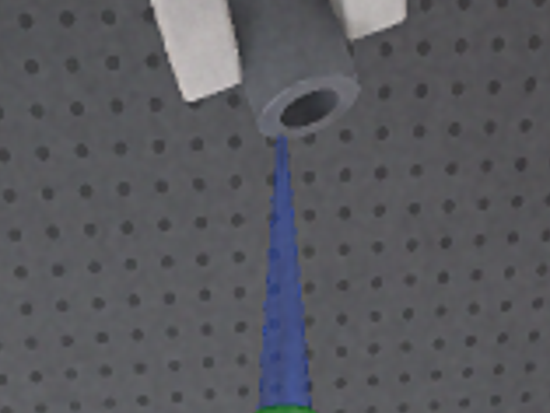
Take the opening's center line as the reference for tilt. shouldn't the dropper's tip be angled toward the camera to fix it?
yes
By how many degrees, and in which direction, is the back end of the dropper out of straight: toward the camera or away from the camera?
8.0°, toward the camera
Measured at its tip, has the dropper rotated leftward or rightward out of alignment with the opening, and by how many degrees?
Rightward, 17.0°
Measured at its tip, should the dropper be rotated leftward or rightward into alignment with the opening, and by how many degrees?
Leftward, 17.0°
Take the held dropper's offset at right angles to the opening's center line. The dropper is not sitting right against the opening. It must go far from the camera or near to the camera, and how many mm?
Near to the camera, by 5 mm.
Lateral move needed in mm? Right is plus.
6 mm
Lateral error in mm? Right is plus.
-6 mm
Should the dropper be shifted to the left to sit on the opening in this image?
No
